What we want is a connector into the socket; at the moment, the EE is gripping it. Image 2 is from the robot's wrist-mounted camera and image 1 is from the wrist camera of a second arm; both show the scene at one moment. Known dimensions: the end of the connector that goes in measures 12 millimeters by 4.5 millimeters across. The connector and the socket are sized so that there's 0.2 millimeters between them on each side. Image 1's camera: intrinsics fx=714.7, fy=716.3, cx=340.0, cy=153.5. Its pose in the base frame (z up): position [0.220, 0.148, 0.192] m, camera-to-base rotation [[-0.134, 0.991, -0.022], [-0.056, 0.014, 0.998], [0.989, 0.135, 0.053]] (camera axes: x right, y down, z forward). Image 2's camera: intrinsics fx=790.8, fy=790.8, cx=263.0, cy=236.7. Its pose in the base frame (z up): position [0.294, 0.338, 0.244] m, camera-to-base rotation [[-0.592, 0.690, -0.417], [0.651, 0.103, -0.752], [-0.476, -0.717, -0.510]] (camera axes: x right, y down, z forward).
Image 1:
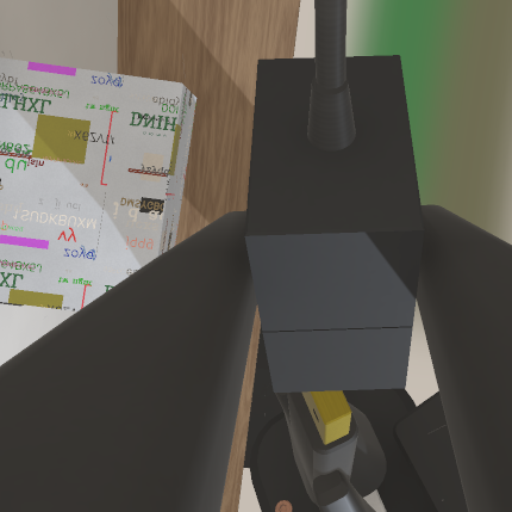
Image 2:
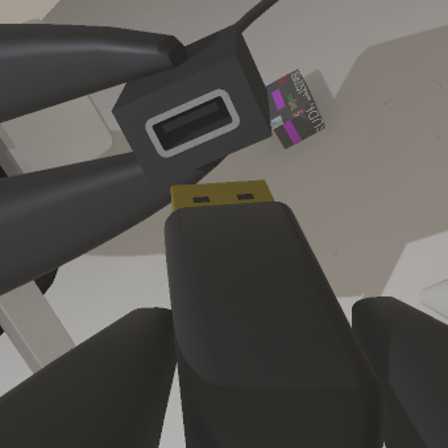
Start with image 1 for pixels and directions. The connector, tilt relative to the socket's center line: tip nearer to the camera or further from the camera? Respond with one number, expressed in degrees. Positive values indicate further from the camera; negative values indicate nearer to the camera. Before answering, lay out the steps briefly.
Tip at [322, 382]
50 mm back along its center line: [321, 459]
If it were straight, that would be at [330, 492]
The difference has a component of 33.0 px further from the camera
At about 5.01 px/mm, that's 33.0 / 5.01 = 6.6 mm
Its tail end leans asin(6.6 / 50) = 8° that way, so its tip points nearer to the camera
=> -8
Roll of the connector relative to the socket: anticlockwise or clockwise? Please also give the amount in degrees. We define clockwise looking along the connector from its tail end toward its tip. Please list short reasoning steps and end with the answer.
Across its tip, its midline runs from [308, 388] to [335, 376]
Matched to the socket, that would run from [307, 382] to [337, 381]
So it's rolled about 23° clockwise
=> 23° clockwise
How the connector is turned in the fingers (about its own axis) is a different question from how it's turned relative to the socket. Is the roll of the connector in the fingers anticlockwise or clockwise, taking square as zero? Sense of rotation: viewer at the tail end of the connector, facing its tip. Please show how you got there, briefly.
Across its tip, its midline runs from [308, 388] to [335, 376]
Square in the fingers, that would run from [308, 387] to [335, 376]
So it's rolled about 2° clockwise
=> clockwise
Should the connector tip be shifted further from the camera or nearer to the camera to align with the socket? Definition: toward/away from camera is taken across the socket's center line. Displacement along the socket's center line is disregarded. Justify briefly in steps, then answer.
Image 1: tip at [322, 382], socket at [336, 302]
Image 2: tip at [218, 198], socket at [192, 123]
Let g be the gap along the axis, d the offset away from image 1's camera, and s the offset to the right in image 1
s ≈ -2.5 mm
In image 1 it looks 11.8 mm out along the axis: 0.52 g - 0.85 d - 0.02 s = 11.8
In image 2 it looks 5.1 mm across the axis (right is positive): 0.82 d - 0.57 s = 5.1
Solving: g = 29.9 mm, d = 4.5 mm
=> nearer
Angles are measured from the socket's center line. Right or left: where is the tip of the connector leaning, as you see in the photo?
right
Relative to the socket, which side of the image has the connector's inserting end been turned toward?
Right
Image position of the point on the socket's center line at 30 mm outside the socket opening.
[340, 409]
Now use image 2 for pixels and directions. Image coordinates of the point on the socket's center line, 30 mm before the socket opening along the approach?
[178, 194]
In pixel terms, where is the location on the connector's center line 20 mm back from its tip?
[239, 267]
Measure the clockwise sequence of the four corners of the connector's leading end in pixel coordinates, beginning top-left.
[170, 185], [265, 179], [265, 211], [172, 218]
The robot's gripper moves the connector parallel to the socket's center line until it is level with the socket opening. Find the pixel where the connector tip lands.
[224, 127]
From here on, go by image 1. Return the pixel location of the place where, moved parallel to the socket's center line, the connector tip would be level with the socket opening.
[314, 272]
